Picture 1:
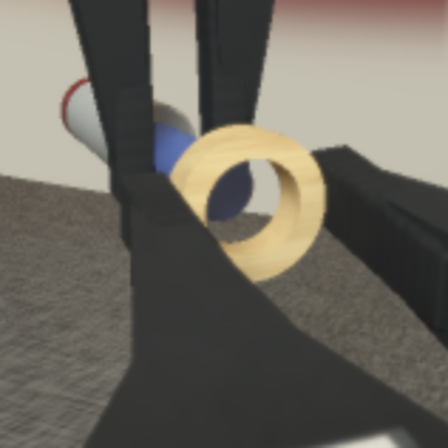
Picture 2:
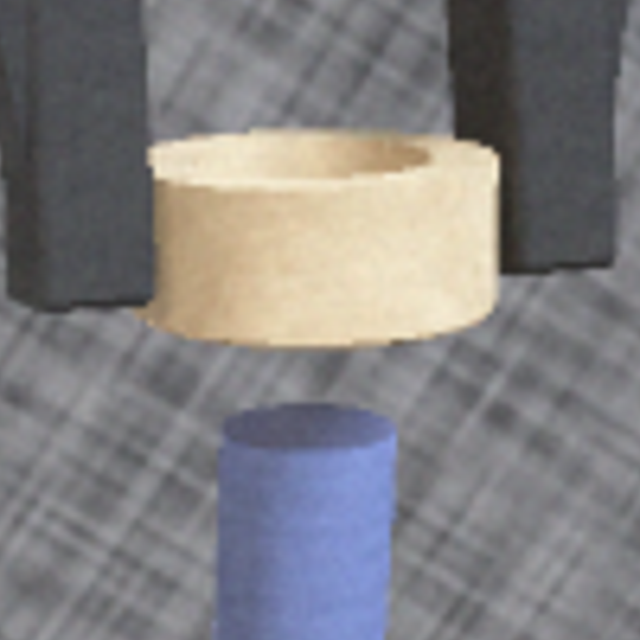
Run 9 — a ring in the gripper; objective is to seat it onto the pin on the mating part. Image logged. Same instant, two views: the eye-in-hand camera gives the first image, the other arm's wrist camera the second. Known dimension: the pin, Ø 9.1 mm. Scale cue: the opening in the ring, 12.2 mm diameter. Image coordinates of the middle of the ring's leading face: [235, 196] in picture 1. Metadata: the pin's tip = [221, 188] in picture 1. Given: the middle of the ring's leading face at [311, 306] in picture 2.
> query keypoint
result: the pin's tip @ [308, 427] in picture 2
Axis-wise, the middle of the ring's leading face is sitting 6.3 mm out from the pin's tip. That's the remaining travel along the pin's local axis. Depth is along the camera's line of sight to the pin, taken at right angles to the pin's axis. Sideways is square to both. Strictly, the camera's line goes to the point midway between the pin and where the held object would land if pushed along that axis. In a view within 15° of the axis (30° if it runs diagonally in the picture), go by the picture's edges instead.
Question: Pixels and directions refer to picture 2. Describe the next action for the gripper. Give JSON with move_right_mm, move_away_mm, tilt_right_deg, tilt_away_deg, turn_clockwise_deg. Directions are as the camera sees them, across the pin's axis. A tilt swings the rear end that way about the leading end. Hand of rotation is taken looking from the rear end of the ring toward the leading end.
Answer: {"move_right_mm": 0.0, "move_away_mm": 0.0, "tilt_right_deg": 0, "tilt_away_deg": 0, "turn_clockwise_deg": 0}
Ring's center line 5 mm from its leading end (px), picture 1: [247, 204]
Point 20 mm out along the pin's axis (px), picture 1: [270, 218]
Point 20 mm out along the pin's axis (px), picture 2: [312, 32]
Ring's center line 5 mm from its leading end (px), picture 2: [312, 207]
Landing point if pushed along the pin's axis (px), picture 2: [308, 427]
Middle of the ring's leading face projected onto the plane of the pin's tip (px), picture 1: [221, 188]

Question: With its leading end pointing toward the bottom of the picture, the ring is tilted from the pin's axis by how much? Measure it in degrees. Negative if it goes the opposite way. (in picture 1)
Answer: 0
